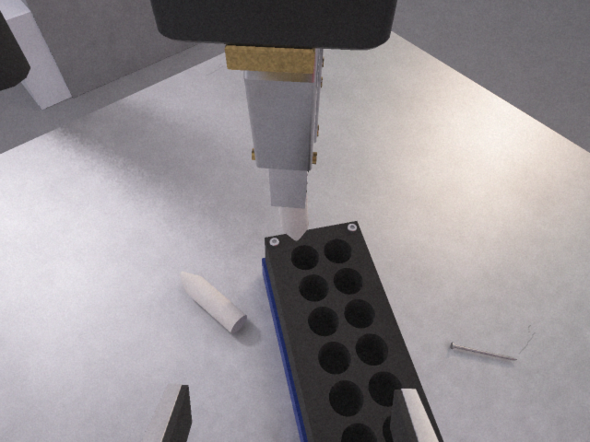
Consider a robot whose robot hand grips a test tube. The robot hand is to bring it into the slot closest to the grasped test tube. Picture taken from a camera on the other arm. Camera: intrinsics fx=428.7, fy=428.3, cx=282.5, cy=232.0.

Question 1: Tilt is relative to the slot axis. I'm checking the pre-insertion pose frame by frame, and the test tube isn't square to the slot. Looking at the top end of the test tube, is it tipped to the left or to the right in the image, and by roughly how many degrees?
To the left, about 5.5°
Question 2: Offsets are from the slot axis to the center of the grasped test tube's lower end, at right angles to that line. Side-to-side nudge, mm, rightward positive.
6.5 mm
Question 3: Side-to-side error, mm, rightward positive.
-6.5 mm
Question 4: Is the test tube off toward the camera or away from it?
away
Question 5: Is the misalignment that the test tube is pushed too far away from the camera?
Yes
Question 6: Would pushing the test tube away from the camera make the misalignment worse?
Yes
